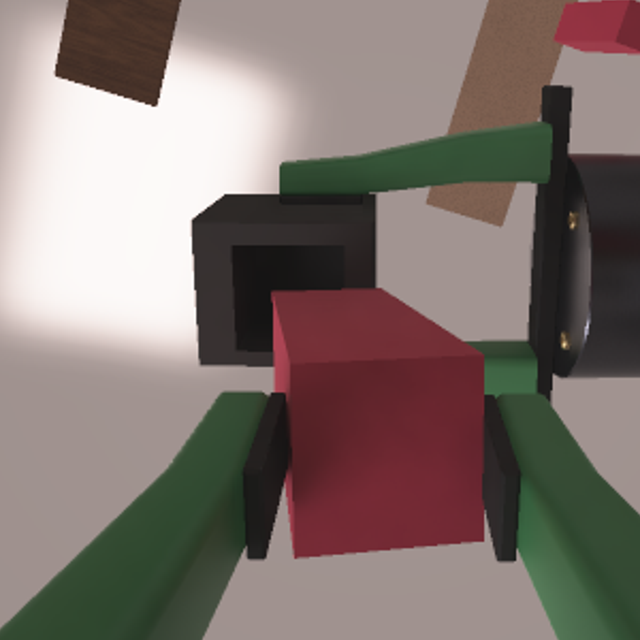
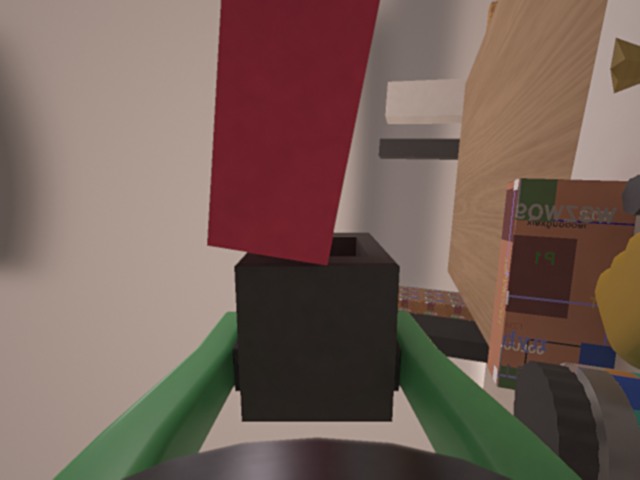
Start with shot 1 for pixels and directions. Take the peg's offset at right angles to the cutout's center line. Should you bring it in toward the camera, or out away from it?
In toward the camera
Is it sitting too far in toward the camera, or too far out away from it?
Too far out away from it
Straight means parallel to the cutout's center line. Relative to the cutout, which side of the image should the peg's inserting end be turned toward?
Right
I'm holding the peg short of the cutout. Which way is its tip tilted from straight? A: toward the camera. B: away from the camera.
B
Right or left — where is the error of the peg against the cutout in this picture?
Right
